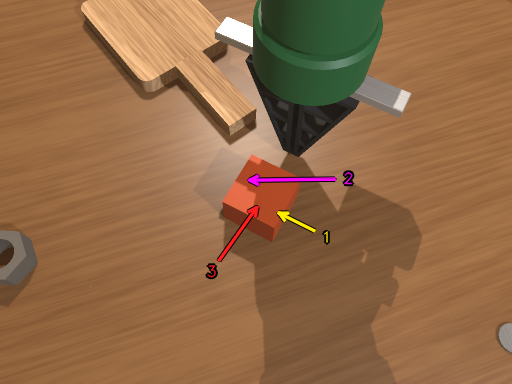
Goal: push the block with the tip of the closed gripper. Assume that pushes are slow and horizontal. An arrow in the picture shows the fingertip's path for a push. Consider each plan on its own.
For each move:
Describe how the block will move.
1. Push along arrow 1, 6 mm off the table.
It slides along with almost no turn.
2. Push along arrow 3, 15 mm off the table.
It slides along with almost no turn.
